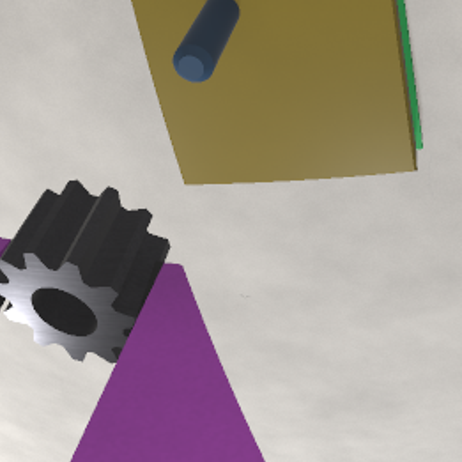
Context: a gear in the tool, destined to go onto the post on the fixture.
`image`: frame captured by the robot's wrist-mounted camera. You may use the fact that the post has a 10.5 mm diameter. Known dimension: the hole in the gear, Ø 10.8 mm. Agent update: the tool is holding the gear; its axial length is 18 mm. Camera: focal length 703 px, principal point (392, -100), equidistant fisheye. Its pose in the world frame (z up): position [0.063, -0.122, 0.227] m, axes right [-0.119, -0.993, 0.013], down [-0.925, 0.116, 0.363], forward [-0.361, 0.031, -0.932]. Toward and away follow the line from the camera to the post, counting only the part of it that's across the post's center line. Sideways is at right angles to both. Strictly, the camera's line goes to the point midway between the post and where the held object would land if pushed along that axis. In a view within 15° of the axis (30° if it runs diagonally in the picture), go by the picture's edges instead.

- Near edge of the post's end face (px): (196, 57)
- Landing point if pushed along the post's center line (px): (191, 67)
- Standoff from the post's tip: 62.0 mm
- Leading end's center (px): (101, 237)
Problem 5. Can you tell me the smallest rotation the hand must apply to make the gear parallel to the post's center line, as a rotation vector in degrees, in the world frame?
[0, 0, 0]
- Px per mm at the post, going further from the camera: 3.4
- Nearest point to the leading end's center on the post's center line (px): (101, 237)
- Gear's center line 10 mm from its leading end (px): (81, 277)
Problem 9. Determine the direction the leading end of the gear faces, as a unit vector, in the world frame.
[-0.11, 0.00, -0.99]
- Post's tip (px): (191, 67)
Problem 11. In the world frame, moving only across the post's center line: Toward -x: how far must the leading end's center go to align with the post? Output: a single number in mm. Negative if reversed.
0.0
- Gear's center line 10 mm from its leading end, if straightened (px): (81, 277)
